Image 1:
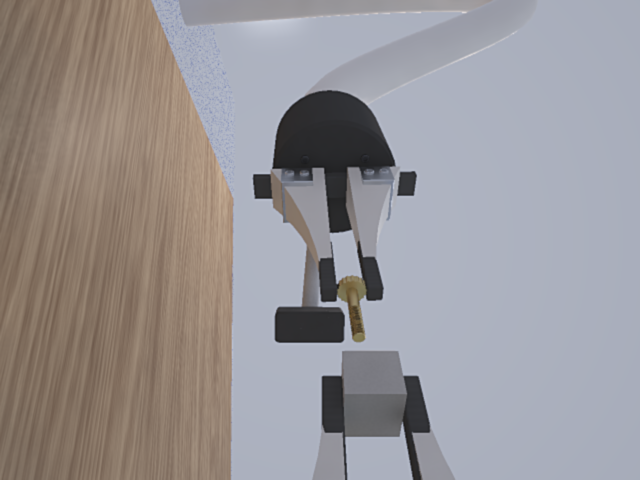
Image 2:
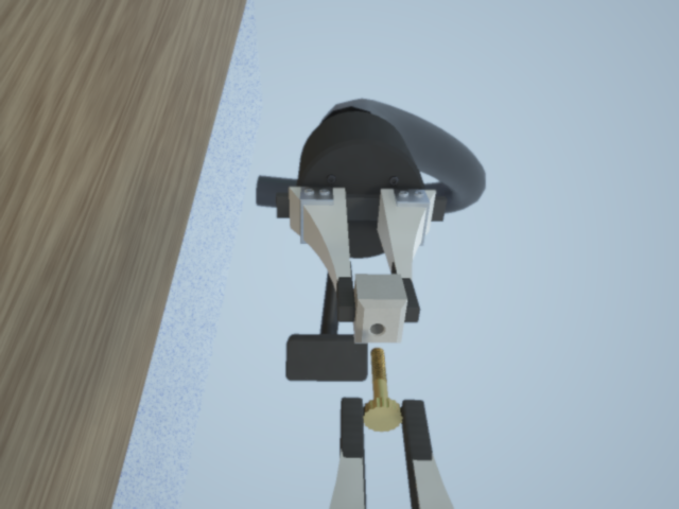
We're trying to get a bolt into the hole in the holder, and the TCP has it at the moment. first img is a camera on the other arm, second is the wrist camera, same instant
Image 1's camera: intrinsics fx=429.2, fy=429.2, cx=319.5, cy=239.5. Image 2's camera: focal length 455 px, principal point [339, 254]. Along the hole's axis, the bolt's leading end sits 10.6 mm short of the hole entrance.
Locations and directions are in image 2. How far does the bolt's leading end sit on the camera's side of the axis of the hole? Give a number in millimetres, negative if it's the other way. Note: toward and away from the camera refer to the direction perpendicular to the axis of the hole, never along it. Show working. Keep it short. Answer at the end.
Tip at [377, 351], hole at [377, 330]
Gap along the axis ≈ 10.6 mm
Pushed straight in, it lands at [374, 331]
Its miss has a component of 1.2 px farther from the camera
Scale that way ≈ 2.07 px/mm
Offset = 1.2 / 2.07 = 0.6 mm
=> -0.6

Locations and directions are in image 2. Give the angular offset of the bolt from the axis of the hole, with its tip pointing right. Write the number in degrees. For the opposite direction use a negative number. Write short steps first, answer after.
Tip at [377, 351]
20 mm back along its center line: [380, 398]
If it were straight, that would be at [383, 397]
The difference has a component of 3.2 px left
At about 3.21 px/mm, that's 3.2 / 3.21 = 1.0 mm
Its back end leans asin(1.0 / 20) = 3° that way, so its tip points right
=> 3

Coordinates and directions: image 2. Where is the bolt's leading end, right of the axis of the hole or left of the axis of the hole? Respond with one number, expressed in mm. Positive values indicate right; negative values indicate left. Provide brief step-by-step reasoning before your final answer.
Tip at [377, 351], hole at [377, 330]
Gap along the axis ≈ 10.6 mm
Pushed straight in, it lands at [374, 331]
Its miss has a component of 3.0 px left
Scale that way ≈ 2.72 px/mm
Offset = 3.0 / 2.72 = 1.1 mm
=> -1.1

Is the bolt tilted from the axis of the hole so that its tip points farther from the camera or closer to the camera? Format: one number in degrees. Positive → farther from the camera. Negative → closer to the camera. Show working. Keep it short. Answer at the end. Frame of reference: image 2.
If it were straight, the bolt would be seen about 44° from end-on
It's seen about 45° from end-on
Its back end leans 45 - 44 = 1° farther from the camera, so its tip points closer to the camera
=> -1
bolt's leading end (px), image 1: [359, 338]
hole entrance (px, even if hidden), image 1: [364, 363]
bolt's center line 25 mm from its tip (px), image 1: [351, 291]
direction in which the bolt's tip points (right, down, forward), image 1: [0.04, 0.57, -0.82]
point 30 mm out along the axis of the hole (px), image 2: [386, 393]
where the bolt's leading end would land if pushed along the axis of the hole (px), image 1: [361, 361]

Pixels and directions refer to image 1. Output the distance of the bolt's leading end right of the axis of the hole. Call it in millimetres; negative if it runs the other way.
-0.9

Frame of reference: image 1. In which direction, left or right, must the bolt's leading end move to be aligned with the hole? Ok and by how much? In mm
right, 0.9 mm

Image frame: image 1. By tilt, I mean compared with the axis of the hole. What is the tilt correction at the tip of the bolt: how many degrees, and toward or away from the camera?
2° toward the camera
